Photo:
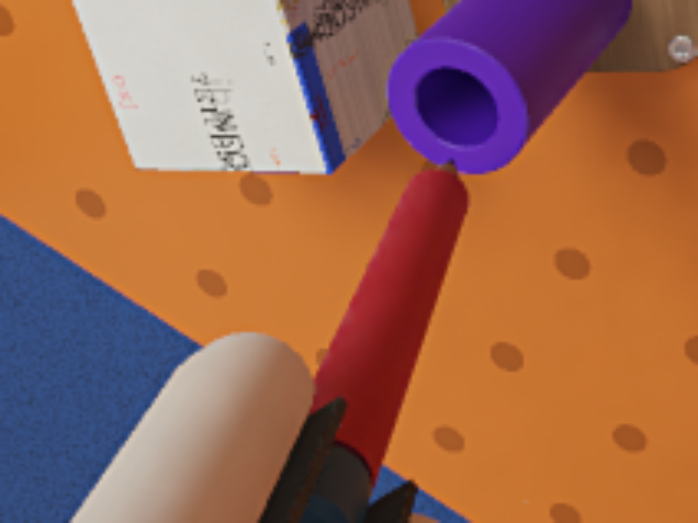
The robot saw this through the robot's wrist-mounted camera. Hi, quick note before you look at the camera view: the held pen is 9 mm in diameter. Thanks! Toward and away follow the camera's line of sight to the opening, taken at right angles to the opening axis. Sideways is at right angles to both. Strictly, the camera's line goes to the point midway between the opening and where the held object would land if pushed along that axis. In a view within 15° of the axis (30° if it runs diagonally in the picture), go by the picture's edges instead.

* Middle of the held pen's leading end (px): x=451, y=161
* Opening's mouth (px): x=455, y=109
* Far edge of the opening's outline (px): x=432, y=134
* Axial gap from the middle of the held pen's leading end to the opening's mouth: 9.1 mm
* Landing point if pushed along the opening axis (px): x=477, y=133
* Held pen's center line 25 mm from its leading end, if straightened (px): x=369, y=252

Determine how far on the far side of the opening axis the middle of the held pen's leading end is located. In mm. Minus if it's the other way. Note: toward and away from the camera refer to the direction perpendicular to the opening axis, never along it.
0.7

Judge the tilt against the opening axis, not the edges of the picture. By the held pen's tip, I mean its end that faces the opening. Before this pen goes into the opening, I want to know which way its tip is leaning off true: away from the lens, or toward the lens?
Away from the lens

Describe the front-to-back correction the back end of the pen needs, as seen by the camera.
Leaning away from the camera
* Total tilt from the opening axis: 22 deg
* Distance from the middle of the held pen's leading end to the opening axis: 5.0 mm
